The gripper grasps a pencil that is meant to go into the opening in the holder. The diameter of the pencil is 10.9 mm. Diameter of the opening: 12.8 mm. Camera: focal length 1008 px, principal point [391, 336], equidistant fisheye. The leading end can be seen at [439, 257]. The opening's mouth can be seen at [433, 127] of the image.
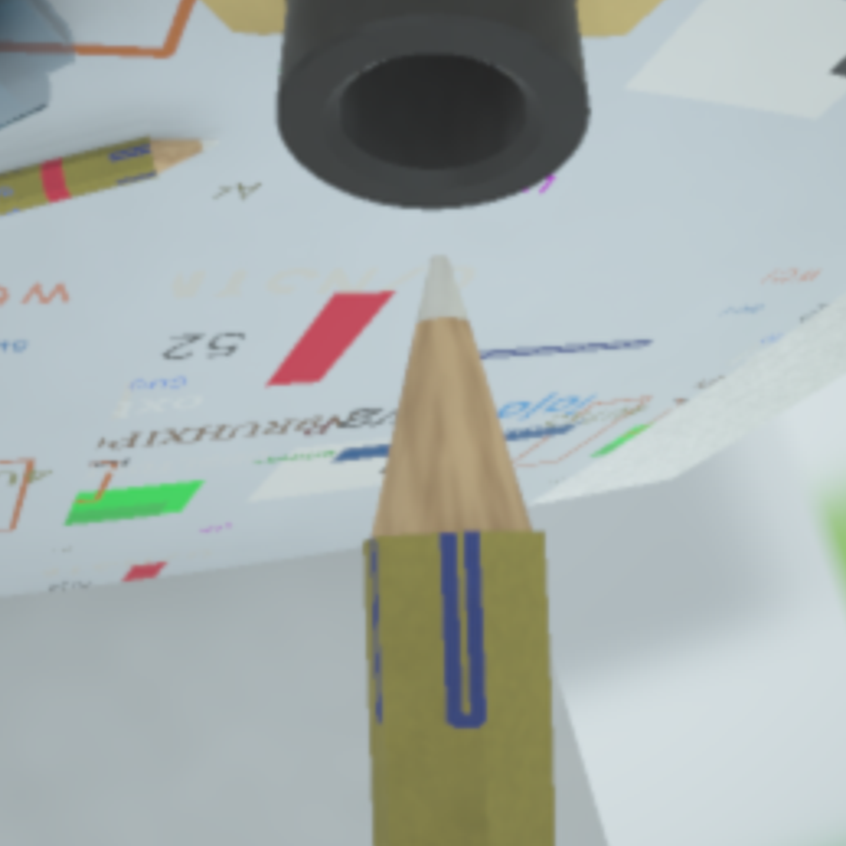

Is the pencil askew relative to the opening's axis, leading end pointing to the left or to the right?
left
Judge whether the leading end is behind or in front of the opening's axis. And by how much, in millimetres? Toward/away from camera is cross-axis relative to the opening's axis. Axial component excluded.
in front, 0.4 mm
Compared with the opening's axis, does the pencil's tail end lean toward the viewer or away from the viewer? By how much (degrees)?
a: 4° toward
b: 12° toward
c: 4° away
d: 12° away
d
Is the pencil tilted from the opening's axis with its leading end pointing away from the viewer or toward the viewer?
toward
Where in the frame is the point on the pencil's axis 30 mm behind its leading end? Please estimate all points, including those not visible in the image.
[459, 761]
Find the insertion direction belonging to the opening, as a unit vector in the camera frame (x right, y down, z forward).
[0.01, -0.90, 0.44]
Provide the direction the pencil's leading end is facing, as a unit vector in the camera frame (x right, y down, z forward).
[-0.03, -0.97, 0.24]
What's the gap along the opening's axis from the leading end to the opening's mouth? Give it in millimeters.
10.3 mm
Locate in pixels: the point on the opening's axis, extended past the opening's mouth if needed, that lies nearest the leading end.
[434, 260]
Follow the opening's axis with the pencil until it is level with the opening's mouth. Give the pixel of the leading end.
[437, 124]
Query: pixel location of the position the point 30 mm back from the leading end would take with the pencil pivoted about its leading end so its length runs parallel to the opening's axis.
[440, 771]
